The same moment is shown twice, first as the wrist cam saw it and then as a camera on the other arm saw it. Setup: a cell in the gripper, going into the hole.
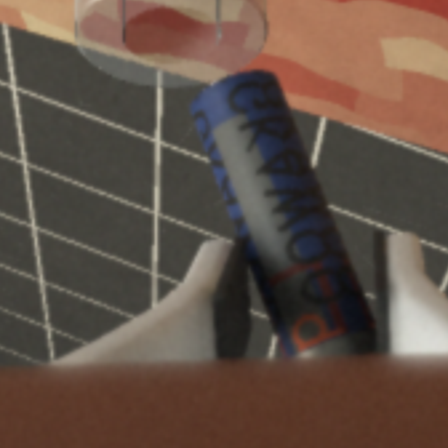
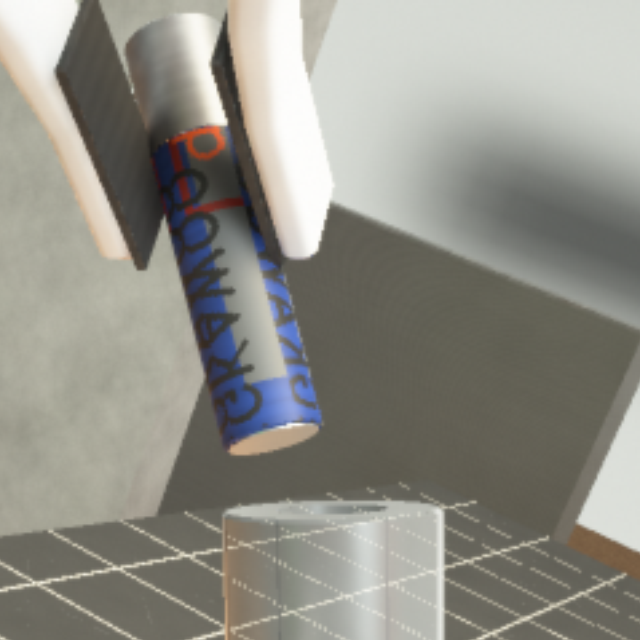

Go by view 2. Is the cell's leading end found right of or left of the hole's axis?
left
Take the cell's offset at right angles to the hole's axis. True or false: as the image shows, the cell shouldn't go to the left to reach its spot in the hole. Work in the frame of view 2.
True
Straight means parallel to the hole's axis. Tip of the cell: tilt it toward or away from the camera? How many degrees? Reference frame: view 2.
Away, 15°
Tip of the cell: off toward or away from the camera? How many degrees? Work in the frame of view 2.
Toward, 15°
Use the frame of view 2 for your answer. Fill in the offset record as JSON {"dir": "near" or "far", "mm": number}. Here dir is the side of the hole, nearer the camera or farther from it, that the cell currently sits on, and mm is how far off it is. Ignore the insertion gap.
{"dir": "far", "mm": 3.9}
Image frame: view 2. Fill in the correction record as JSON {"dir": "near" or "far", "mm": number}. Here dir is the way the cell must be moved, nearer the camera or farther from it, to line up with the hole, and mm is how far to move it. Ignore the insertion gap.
{"dir": "near", "mm": 3.9}
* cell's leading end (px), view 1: (233, 91)
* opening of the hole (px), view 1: (171, 36)
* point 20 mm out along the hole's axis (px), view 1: (174, 189)
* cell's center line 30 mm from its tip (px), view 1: (328, 335)
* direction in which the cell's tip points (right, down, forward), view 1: [-0.33, -0.89, 0.31]
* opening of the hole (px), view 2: (331, 509)
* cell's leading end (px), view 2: (273, 440)
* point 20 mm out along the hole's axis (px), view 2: (328, 304)
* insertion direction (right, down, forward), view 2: [0.02, 0.98, 0.18]
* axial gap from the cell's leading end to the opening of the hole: 6.8 mm
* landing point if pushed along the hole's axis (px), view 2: (275, 506)
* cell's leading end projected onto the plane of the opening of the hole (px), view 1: (231, 41)
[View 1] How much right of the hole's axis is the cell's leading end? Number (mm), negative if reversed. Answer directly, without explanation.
6.8
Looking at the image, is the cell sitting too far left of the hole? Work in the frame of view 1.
No
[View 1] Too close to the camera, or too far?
Too far.
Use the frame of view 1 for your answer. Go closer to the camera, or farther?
Closer.
